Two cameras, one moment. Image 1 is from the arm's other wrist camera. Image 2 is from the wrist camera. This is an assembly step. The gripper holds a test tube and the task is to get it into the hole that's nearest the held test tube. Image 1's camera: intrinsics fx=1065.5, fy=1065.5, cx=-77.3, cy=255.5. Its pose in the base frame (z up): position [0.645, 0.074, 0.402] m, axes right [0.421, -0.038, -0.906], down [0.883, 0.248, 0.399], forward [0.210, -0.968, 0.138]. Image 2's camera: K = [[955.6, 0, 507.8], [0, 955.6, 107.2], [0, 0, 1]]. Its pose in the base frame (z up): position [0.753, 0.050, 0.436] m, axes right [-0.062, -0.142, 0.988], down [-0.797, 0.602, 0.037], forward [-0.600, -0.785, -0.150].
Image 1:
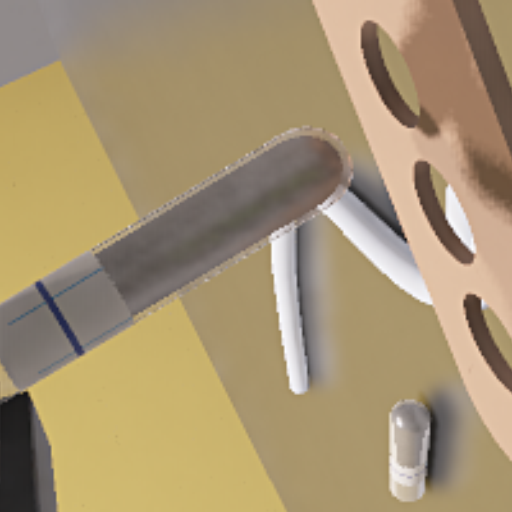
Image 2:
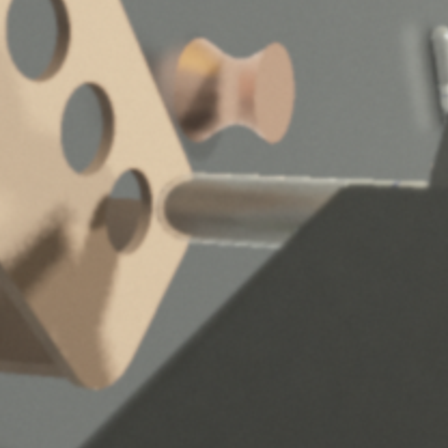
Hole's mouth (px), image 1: [389, 74]
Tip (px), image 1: [342, 148]
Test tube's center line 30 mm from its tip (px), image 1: [76, 308]
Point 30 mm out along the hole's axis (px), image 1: [103, 199]
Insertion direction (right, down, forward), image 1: [0.91, -0.40, -0.14]
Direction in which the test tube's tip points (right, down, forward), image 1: [0.85, -0.52, -0.05]
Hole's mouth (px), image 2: [130, 211]
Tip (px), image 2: [163, 205]
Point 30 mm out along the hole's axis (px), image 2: [350, 223]
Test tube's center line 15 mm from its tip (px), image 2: [268, 211]
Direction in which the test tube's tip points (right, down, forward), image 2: [-0.95, -0.01, 0.30]
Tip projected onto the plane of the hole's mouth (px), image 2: [110, 203]
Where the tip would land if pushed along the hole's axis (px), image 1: [414, 117]
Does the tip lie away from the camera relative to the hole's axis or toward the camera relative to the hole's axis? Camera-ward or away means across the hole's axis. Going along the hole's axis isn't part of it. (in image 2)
Toward
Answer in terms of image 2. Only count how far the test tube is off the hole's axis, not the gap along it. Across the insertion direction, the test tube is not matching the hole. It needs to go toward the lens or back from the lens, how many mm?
Back from the lens, 5 mm.
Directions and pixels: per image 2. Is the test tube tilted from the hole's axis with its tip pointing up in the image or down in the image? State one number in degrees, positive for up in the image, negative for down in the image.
0
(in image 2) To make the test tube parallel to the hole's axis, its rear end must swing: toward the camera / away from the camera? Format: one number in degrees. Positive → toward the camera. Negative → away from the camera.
-9
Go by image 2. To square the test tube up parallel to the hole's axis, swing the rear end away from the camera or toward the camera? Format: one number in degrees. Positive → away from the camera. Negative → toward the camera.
+9
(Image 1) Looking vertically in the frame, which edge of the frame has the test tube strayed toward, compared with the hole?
The bottom edge
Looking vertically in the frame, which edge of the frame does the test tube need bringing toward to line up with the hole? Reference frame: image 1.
The top edge
